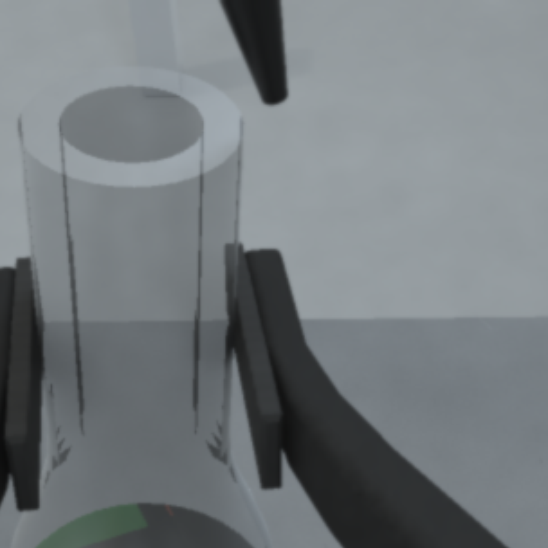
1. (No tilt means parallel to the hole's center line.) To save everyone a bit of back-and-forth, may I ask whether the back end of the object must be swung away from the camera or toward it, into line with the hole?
Away
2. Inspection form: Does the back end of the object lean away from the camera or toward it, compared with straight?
The back end leans 6° toward the camera.
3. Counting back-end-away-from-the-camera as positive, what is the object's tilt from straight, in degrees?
-6 degrees
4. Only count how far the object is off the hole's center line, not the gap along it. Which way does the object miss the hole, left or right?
right
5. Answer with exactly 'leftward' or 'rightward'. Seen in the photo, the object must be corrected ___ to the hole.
leftward
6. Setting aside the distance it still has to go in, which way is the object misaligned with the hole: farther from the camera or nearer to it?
Farther
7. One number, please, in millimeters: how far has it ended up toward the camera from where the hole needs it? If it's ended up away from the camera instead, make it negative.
-0.7 mm
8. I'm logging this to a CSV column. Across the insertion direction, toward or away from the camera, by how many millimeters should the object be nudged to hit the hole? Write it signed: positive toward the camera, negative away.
0.7
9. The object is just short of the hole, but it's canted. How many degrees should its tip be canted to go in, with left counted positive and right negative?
+15°
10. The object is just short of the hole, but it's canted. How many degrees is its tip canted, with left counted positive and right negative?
-15°
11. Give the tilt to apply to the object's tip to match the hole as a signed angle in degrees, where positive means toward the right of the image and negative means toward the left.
-15°
